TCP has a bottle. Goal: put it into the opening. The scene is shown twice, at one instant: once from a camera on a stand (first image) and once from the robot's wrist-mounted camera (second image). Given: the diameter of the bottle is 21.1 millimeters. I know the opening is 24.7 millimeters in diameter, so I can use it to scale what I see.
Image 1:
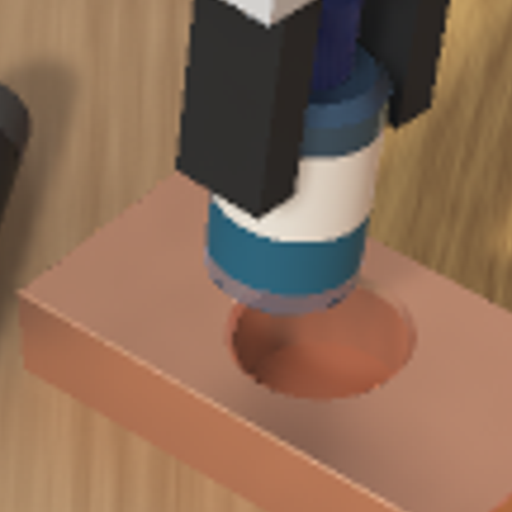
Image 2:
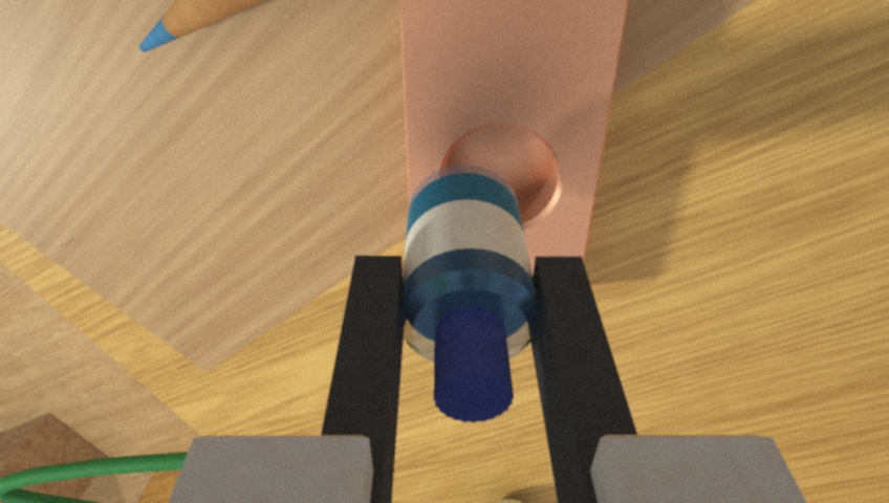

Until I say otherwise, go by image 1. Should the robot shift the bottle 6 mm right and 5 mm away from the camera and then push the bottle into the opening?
Not yet. Swing the bottle's rear end 6 degrees left and 3 degrees toward the camera, pivoting on its leading end. Then make that move, and push it straight in.
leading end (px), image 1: (280, 274)
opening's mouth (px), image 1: (320, 333)
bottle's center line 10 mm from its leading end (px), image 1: (288, 215)
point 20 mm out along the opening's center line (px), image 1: (322, 221)
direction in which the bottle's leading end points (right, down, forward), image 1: [-0.11, 0.66, 0.75]
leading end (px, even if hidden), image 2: (463, 207)
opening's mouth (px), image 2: (500, 181)
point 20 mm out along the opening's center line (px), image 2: (498, 230)
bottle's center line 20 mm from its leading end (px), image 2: (466, 273)
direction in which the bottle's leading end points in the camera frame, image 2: [-0.01, -0.62, 0.78]
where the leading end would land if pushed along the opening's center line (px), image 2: (467, 174)
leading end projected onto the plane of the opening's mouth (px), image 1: (280, 355)
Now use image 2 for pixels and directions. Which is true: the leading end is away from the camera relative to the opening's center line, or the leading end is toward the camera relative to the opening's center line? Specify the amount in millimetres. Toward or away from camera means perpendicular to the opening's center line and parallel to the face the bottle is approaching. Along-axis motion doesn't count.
1 mm toward
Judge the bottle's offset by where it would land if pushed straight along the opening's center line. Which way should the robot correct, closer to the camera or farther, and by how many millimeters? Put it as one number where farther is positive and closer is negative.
+1 mm
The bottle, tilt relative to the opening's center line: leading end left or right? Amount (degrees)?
6 degrees left
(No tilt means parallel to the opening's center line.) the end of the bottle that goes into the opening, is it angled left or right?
left
